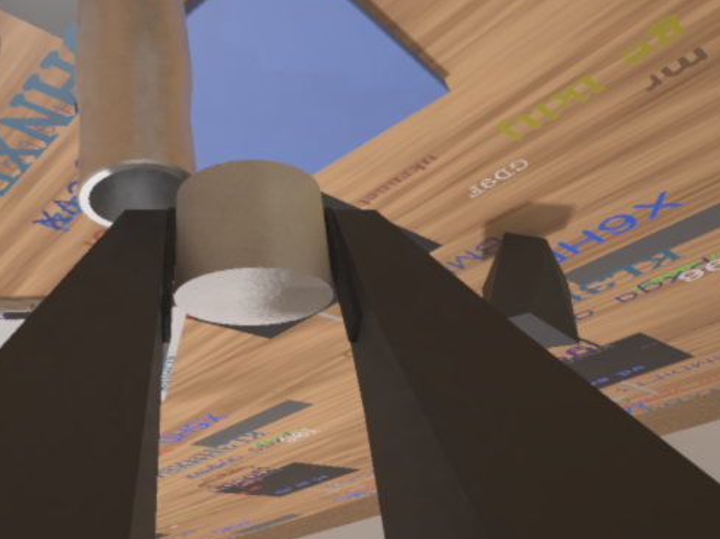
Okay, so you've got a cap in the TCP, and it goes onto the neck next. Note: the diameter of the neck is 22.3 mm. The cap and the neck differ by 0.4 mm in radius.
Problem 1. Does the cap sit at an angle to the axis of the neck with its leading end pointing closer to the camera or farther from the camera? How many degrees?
5 deg closer

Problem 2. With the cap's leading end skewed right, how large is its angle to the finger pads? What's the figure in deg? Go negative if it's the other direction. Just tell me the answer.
0

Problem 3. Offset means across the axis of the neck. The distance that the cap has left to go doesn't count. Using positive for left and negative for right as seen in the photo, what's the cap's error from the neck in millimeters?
-19.8 mm

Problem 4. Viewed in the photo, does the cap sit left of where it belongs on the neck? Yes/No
No

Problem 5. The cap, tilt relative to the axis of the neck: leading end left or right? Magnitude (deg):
6 deg right

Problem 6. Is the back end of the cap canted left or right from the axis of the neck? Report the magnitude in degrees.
6 deg left

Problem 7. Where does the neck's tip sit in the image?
x=139, y=198

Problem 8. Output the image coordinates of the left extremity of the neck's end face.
x=80, y=205

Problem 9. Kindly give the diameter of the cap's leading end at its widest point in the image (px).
143

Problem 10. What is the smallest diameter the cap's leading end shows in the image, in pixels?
70

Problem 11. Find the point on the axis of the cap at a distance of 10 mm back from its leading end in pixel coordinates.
x=250, y=247

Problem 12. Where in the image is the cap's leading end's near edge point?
x=248, y=158

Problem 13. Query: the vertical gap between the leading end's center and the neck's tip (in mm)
1.8

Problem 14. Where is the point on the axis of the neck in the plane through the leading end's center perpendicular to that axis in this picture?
x=139, y=207

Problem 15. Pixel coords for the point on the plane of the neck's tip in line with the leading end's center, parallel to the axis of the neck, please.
x=246, y=188

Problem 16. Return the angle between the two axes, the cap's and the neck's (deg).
8
